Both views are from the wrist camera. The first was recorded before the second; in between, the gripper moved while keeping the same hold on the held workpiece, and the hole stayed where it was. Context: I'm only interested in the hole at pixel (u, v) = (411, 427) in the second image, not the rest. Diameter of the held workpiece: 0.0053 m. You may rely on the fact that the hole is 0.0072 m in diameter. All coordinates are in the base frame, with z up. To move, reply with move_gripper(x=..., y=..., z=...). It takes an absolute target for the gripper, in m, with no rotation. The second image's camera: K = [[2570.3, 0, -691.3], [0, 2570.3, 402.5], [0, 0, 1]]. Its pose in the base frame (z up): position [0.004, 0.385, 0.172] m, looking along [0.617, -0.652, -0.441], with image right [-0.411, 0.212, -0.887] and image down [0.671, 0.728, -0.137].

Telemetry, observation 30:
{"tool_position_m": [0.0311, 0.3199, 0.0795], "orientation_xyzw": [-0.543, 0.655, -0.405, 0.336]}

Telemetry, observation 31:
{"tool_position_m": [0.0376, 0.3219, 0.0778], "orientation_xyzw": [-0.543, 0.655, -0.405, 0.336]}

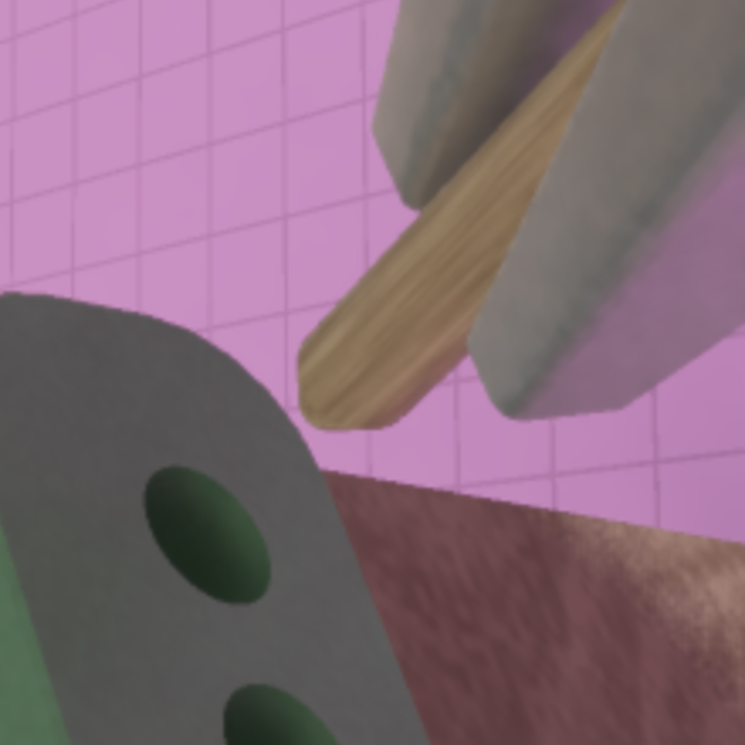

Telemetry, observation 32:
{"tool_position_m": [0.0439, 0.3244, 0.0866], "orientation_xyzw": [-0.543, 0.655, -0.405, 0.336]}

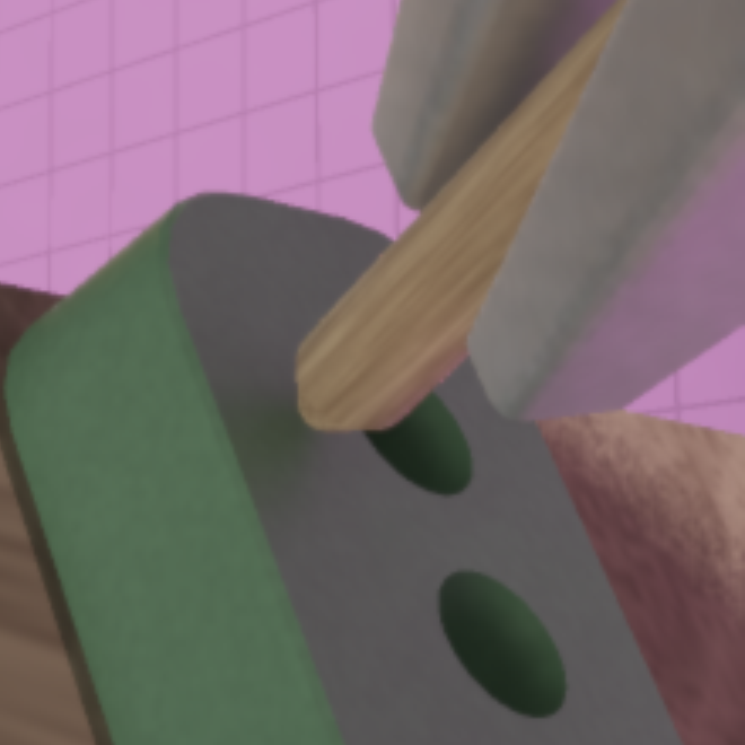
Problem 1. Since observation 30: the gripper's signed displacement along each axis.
[0.0128, 0.0045, 0.0071]
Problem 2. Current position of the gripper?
[0.0439, 0.3244, 0.0866]
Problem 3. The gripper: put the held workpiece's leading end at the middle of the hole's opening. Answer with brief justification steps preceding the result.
Now at [0.0439, 0.3244, 0.0866]
Move by [0.0005, -0.0005, -0.0065]
x: 0.0439 + 0.0005 = 0.0444
y: 0.3244 - 0.0005 = 0.3239
z: 0.0866 - 0.0065 = 0.0801
=> move_gripper(x=0.0444, y=0.3239, z=0.0801)
